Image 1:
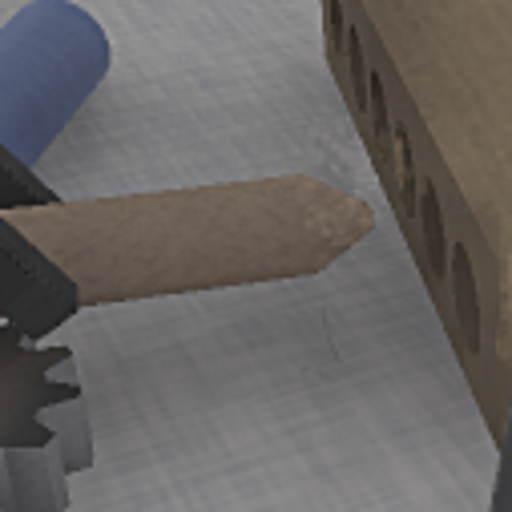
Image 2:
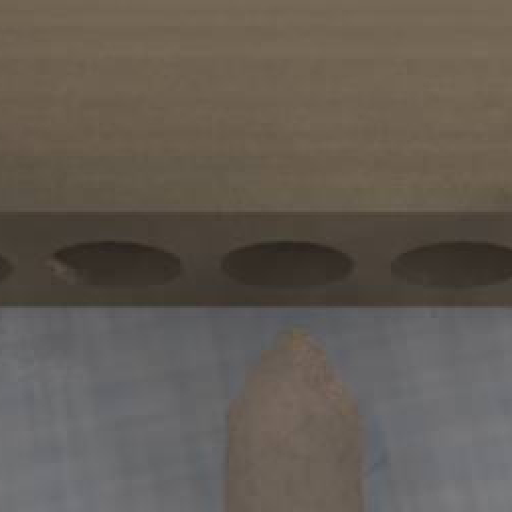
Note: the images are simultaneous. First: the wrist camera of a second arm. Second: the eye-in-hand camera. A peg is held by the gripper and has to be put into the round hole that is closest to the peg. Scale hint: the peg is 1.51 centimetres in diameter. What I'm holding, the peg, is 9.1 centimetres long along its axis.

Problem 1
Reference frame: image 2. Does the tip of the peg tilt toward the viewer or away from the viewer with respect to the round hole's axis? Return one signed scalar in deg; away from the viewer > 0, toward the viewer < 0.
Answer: 0.0

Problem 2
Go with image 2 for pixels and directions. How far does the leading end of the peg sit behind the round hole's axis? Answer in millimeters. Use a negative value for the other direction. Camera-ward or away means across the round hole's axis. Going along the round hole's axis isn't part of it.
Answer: -4.2

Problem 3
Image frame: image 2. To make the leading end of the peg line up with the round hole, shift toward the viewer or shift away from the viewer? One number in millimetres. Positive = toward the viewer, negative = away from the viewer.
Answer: -4.2

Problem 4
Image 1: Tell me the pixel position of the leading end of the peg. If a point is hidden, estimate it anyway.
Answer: x=370, y=216

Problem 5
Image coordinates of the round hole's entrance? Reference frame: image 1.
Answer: x=433, y=229

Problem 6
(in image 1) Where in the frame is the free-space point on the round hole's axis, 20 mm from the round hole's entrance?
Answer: x=302, y=246

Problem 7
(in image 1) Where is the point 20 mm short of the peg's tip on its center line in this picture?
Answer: x=235, y=233

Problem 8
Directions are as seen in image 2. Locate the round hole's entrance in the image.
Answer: x=286, y=266

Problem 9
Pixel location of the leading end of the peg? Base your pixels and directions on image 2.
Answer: x=293, y=333

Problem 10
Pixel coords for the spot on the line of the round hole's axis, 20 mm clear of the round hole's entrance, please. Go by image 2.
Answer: x=286, y=435

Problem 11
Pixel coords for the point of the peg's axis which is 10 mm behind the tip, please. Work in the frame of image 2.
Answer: x=293, y=422

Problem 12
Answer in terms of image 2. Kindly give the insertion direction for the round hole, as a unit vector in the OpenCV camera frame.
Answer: [0.00, -0.84, 0.55]

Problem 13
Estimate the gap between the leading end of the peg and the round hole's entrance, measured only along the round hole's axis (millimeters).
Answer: 9.6

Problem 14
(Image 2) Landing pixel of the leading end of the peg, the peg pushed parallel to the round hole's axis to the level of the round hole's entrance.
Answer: x=293, y=253

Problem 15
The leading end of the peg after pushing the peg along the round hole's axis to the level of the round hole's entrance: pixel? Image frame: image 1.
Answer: x=433, y=207

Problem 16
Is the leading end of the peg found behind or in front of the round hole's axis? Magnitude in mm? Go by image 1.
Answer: 2.8 mm in front

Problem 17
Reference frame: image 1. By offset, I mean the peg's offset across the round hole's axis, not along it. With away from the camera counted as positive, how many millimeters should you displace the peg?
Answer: 2.8 mm
